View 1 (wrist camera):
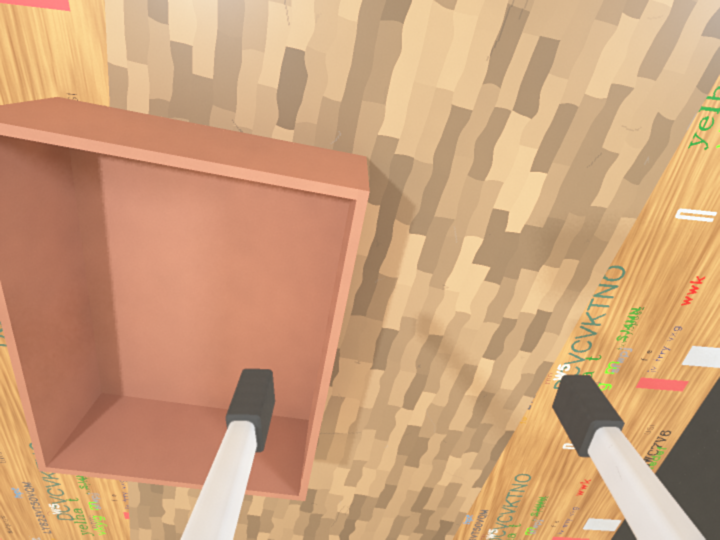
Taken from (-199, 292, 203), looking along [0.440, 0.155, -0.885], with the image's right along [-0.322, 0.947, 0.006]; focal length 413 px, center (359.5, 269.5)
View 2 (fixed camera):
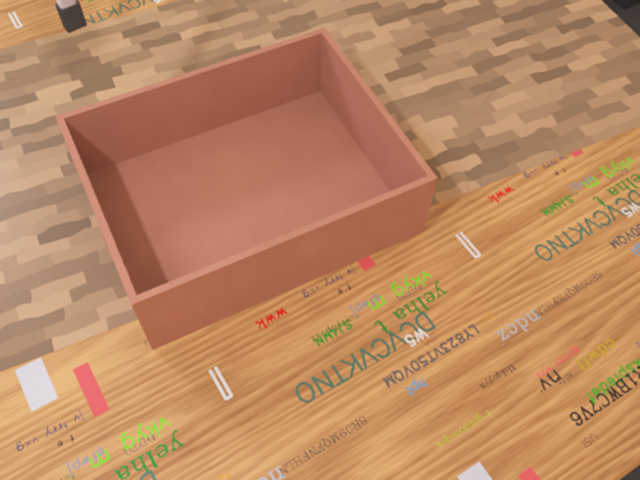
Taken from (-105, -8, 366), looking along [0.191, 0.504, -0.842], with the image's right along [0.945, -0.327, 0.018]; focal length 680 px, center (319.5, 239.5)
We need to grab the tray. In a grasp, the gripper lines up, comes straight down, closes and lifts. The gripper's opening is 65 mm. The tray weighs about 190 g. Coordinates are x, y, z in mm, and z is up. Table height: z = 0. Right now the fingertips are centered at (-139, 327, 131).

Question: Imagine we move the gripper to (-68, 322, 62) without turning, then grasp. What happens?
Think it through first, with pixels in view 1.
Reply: Open fingertips: (255, 386) and (398, 388)
Their height above the table: 62 mm
Way in: clear.
Between the pads: nothing. They close 5 mm short of it.
Answer: The fingers miss it, and close on air.

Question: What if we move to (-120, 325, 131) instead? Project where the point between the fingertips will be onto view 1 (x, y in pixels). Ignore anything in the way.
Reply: (382, 438)

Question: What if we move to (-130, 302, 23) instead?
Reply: (328, 220)

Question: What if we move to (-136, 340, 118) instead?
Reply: (448, 369)
